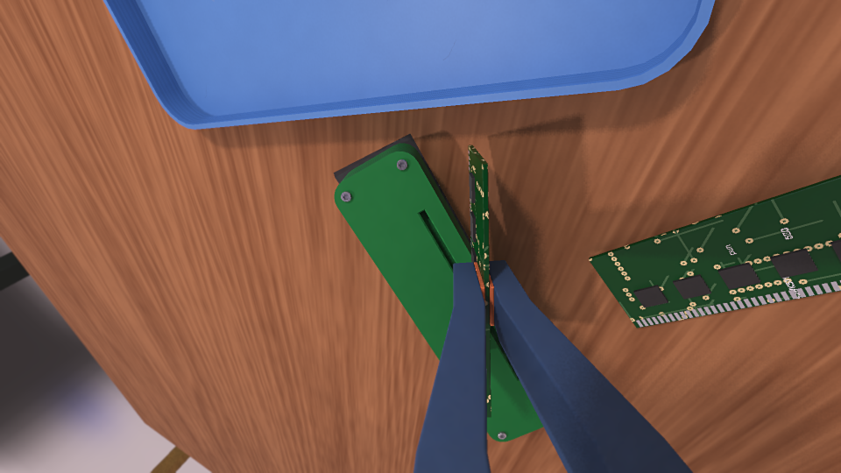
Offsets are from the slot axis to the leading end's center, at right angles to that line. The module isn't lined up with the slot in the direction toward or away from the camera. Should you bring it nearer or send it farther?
Farther

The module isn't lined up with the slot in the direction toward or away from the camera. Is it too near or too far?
Too near

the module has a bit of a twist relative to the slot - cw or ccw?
cw

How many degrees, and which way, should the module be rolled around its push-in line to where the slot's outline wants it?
25° counterclockwise.
